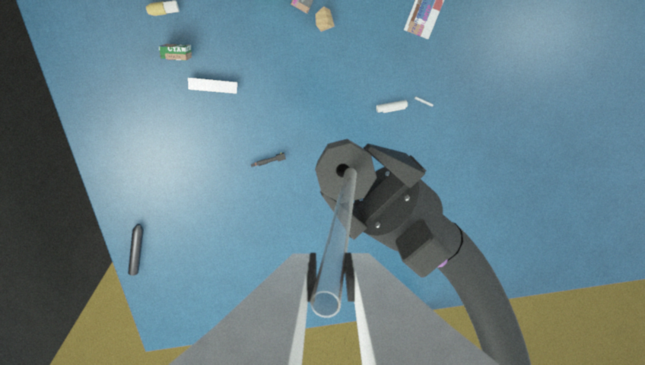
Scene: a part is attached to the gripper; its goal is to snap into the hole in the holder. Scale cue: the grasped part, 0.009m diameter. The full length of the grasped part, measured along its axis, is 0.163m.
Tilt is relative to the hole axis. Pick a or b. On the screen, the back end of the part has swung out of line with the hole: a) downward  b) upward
a
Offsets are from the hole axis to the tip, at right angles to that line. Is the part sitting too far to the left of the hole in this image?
No
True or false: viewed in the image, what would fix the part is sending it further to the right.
False
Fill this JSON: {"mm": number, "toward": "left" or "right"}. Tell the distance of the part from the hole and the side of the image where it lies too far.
{"mm": 6, "toward": "right"}
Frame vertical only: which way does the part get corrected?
Toward the top
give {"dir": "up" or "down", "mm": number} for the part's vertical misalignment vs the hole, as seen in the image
{"dir": "down", "mm": 2}
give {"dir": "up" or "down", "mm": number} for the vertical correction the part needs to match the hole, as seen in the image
{"dir": "up", "mm": 2}
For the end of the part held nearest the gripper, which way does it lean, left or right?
left
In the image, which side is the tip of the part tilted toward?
Right
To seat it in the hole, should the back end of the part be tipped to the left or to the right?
right
